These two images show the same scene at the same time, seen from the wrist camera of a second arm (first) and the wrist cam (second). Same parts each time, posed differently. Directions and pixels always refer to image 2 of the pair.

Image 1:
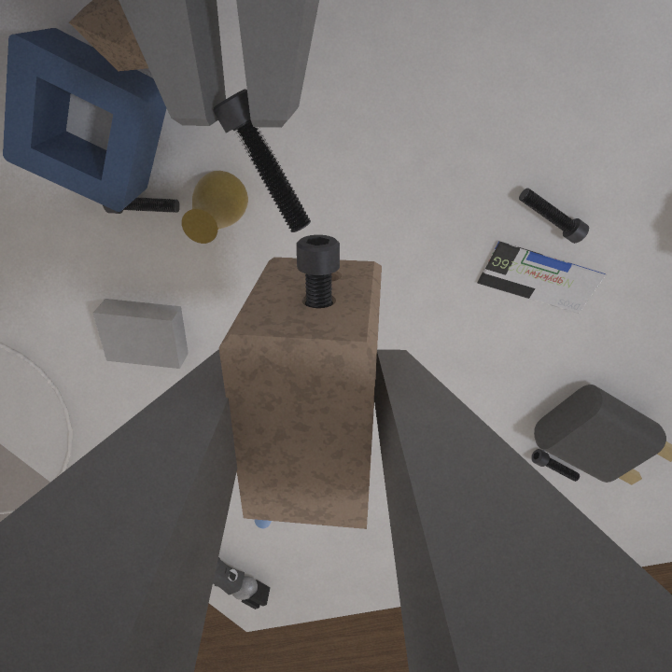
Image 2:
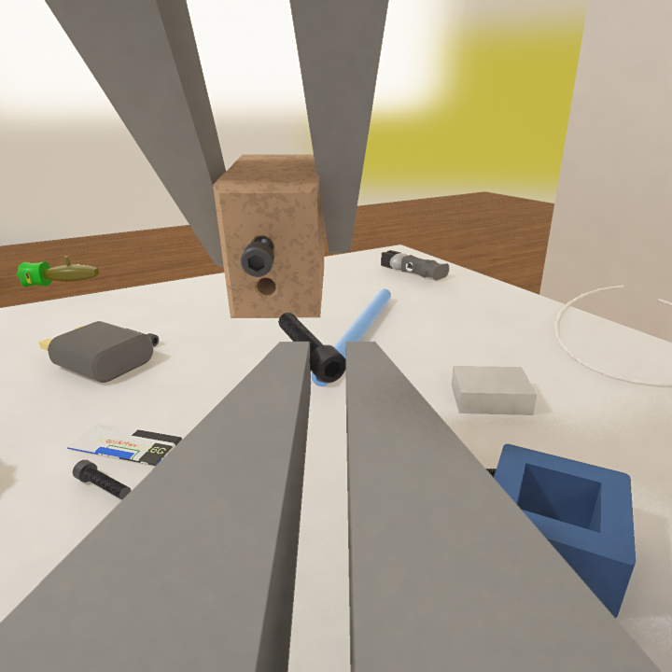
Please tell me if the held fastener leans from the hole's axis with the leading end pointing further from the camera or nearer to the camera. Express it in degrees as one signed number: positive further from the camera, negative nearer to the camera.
9
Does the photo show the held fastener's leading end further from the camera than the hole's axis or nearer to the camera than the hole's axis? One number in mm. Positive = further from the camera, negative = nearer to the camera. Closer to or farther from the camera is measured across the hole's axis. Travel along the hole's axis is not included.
4.0
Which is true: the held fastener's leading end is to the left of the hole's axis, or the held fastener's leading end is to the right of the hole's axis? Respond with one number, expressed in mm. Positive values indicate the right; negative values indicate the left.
7.5
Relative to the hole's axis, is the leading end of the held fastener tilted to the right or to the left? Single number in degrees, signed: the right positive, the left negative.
-26
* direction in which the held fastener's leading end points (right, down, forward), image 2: [-0.46, -0.43, 0.78]

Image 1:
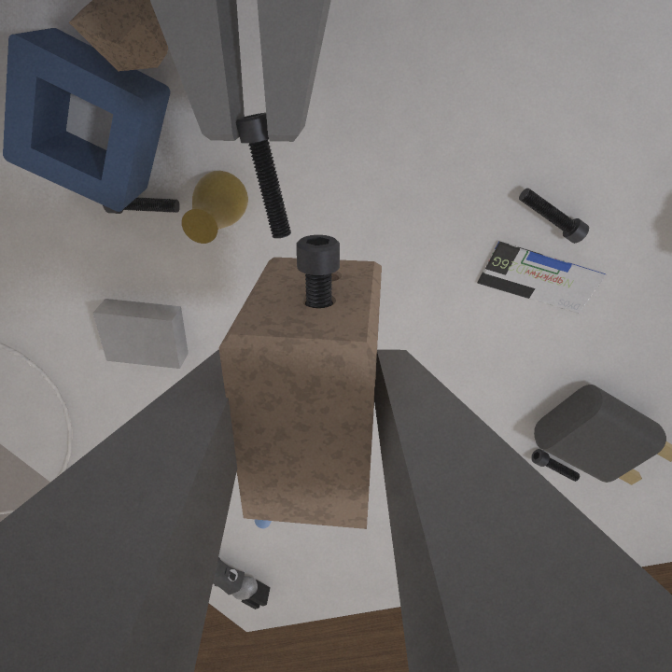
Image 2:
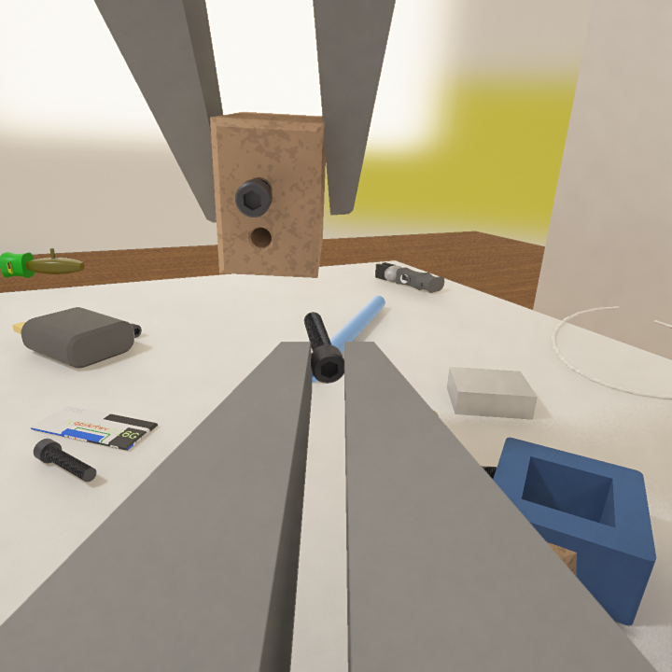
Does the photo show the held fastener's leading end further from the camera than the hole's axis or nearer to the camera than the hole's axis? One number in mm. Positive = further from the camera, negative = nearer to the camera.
17.5
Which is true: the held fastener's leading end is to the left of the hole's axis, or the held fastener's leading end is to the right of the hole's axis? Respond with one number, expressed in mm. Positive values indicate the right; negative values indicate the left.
18.7
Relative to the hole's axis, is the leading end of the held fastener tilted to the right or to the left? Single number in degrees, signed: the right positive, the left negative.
-10
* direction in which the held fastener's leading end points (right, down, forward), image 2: [-0.19, -0.44, 0.88]

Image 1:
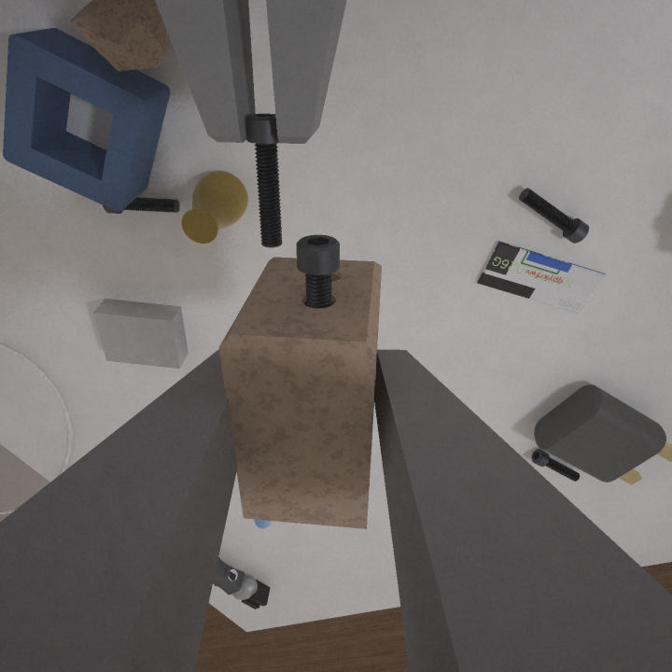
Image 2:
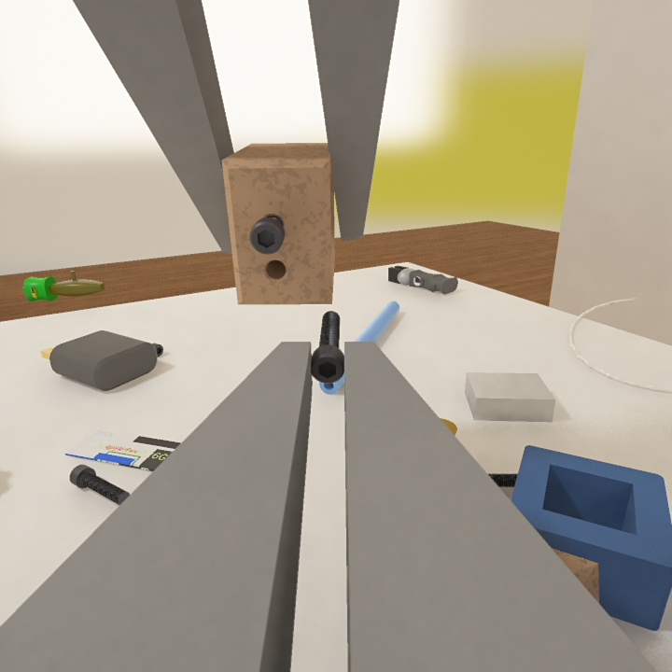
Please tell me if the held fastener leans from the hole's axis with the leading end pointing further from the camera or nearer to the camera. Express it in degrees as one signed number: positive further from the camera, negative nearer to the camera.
0
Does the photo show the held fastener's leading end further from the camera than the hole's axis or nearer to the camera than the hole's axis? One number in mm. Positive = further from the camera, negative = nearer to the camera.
9.9
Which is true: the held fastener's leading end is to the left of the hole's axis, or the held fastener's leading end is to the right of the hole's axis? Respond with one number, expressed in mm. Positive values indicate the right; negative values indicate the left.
17.1
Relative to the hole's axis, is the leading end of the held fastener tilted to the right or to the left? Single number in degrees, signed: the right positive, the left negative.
0
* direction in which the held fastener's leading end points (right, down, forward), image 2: [0.02, -0.46, 0.89]

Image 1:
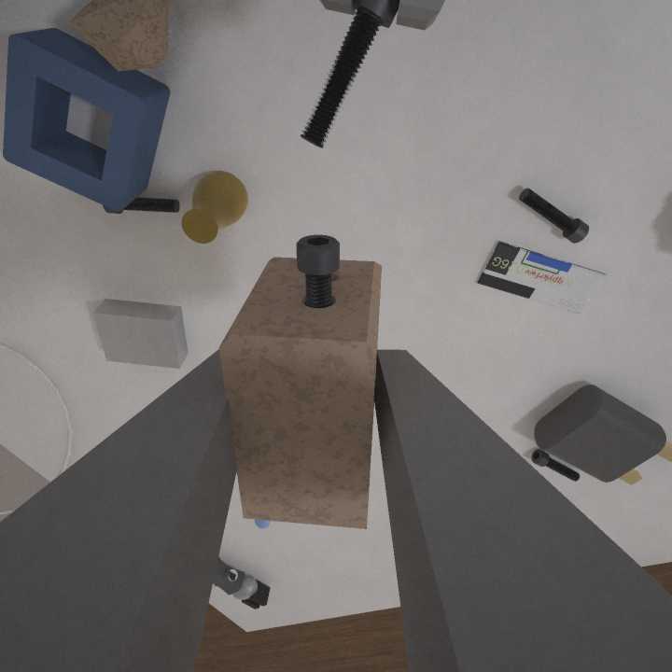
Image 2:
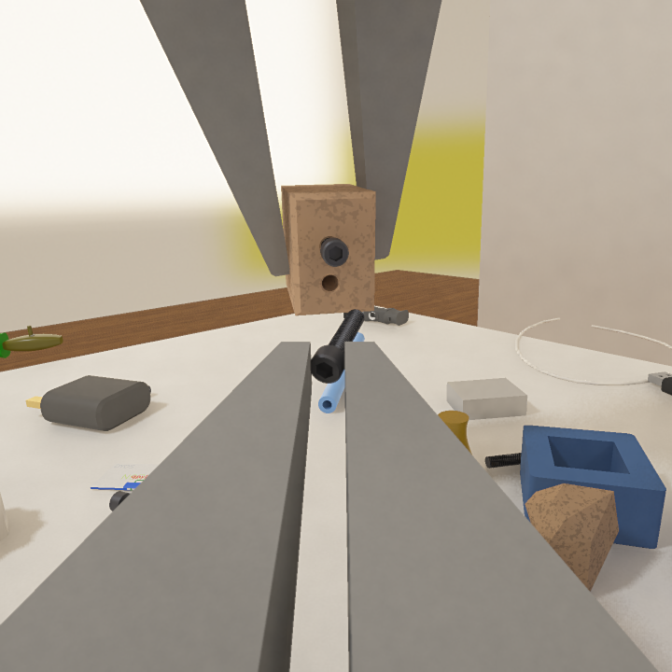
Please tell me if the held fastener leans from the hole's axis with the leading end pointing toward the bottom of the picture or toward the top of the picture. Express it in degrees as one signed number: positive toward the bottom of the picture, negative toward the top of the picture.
-9
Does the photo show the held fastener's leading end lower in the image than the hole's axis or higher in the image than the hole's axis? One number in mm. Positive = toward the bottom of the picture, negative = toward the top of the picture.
3.0
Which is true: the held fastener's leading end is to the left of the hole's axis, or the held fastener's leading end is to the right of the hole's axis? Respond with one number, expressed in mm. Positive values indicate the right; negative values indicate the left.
3.0
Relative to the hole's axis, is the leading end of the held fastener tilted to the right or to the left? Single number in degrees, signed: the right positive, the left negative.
26
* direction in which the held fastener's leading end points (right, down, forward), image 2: [0.29, -0.48, 0.83]
